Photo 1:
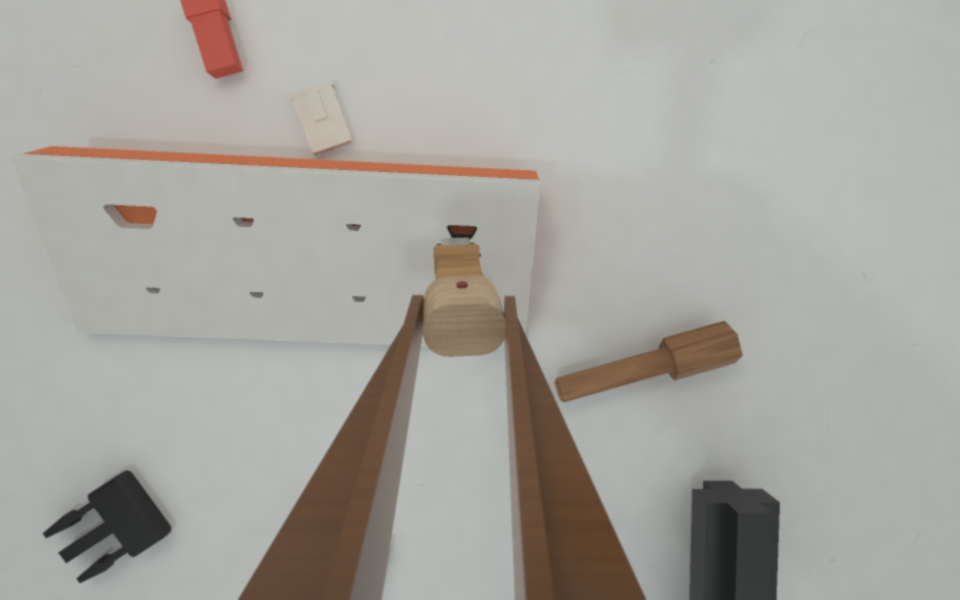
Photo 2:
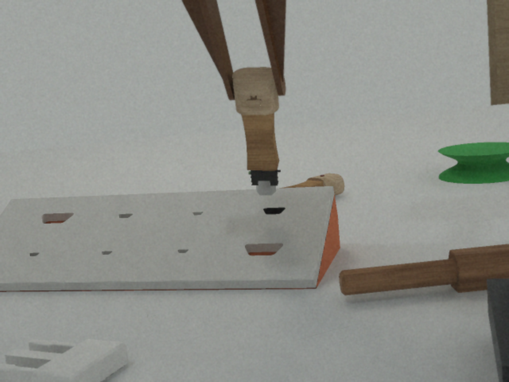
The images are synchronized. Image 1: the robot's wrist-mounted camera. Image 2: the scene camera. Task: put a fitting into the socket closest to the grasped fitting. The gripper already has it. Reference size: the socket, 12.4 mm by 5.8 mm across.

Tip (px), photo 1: [454, 243]
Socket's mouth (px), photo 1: [461, 232]
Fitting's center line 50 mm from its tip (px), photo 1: [461, 295]
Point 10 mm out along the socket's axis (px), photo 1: [460, 241]
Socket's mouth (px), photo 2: [273, 210]
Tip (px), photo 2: [265, 193]
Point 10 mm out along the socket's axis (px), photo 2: [270, 196]
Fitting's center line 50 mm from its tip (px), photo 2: [258, 113]
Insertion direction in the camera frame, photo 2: [0.18, 0.81, 0.56]
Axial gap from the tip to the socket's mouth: 12.4 mm
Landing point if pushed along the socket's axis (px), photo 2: [269, 211]
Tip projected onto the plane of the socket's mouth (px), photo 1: [456, 232]
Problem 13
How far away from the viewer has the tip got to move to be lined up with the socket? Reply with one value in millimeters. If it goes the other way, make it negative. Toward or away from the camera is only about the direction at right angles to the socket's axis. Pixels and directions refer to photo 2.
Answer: -0.6
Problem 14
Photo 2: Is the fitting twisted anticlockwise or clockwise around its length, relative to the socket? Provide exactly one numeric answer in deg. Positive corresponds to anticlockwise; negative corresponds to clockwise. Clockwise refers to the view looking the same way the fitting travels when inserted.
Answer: +2.9
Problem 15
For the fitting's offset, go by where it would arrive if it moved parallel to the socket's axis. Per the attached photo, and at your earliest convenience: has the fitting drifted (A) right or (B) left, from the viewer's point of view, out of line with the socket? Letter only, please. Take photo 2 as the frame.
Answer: B
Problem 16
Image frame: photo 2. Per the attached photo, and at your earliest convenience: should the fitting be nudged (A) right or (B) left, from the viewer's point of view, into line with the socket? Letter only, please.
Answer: A
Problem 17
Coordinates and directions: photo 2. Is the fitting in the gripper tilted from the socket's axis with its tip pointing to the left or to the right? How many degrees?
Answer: Left, 5.6°
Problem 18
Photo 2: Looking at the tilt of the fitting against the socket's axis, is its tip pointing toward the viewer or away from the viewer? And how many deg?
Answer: Toward, 1.1°
